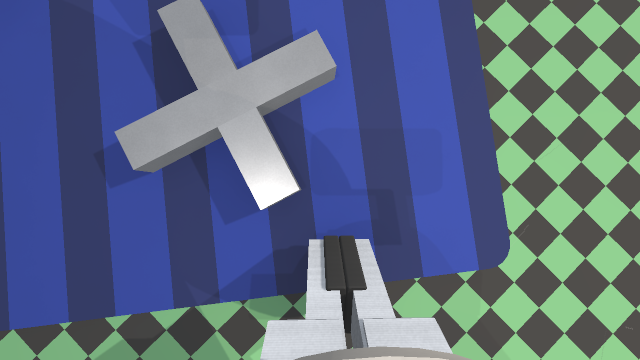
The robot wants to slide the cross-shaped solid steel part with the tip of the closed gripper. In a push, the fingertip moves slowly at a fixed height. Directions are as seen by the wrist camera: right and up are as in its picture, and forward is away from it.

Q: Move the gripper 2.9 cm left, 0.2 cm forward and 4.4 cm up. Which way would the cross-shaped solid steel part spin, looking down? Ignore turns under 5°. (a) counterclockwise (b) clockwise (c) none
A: c

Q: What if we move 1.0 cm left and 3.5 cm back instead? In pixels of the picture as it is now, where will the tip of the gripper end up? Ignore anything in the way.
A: (316, 288)

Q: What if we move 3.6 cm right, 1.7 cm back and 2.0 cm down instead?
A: (428, 318)
